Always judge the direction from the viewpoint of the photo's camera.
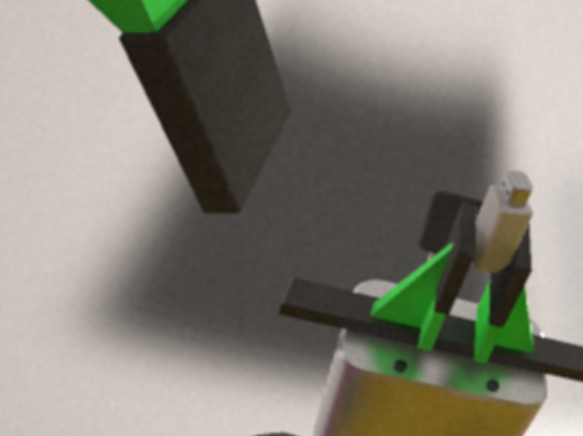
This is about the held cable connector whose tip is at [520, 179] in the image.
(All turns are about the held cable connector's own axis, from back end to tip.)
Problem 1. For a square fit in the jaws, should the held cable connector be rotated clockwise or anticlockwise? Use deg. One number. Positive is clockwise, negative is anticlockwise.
18.1
